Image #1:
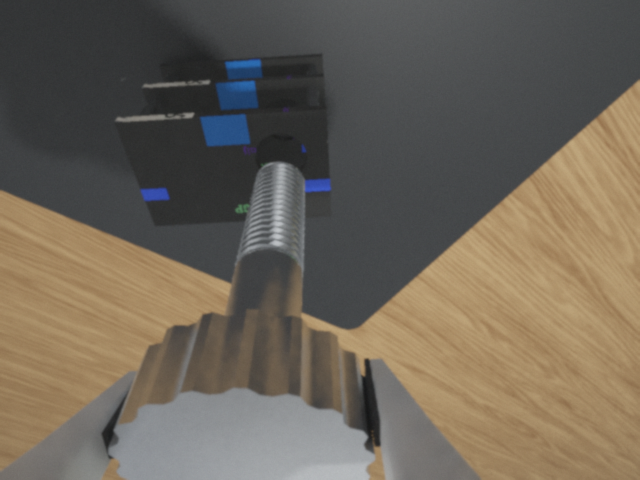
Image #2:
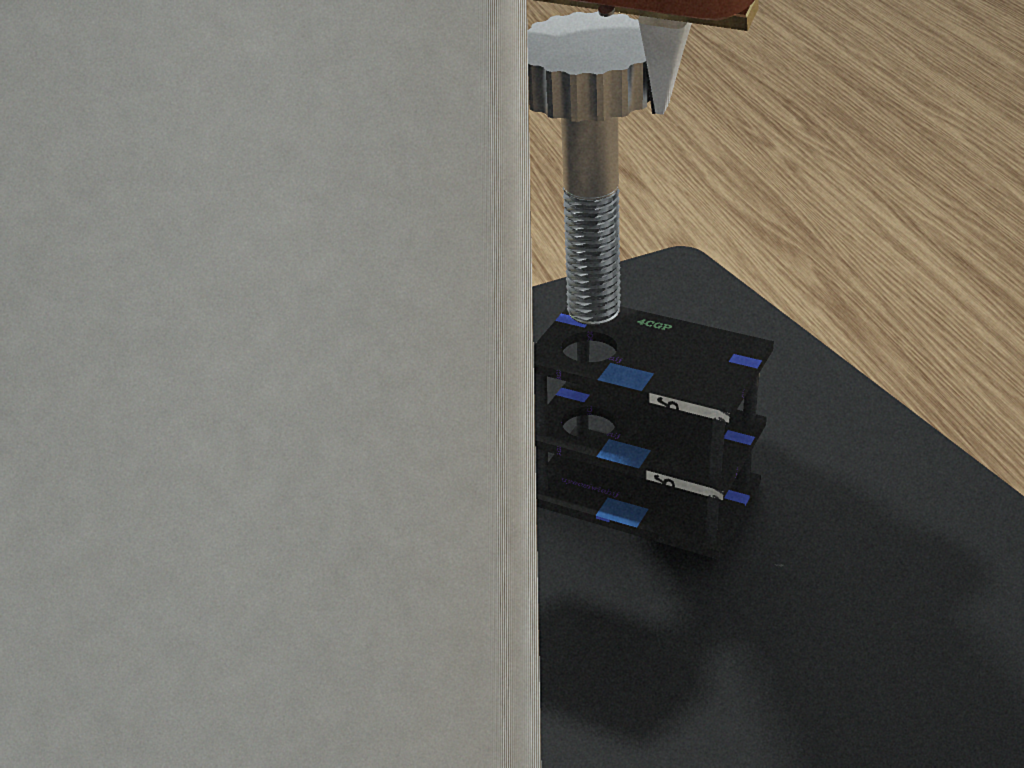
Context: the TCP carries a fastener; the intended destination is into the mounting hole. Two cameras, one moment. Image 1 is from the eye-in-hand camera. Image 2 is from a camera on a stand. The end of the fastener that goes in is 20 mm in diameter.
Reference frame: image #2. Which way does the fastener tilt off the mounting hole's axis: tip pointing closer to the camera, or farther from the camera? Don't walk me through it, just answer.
Farther
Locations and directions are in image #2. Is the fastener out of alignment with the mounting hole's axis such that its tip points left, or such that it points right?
Right
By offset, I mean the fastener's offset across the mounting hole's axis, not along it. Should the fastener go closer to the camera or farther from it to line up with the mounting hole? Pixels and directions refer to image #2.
Closer
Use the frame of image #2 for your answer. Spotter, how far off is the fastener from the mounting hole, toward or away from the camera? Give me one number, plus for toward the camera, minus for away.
-3.4 mm
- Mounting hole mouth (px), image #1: (280, 157)
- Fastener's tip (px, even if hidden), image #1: (280, 183)
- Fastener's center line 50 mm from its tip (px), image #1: (269, 265)
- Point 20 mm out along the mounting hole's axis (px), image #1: (278, 184)
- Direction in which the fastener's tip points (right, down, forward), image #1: [-0.02, -0.59, 0.81]
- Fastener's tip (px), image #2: (593, 311)
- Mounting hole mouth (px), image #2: (589, 346)
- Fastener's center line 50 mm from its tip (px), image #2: (591, 194)
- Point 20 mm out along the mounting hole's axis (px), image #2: (589, 301)
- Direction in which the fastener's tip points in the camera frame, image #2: [0.05, 0.79, 0.62]
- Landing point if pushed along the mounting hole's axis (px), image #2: (593, 341)
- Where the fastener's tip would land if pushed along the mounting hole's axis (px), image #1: (281, 165)
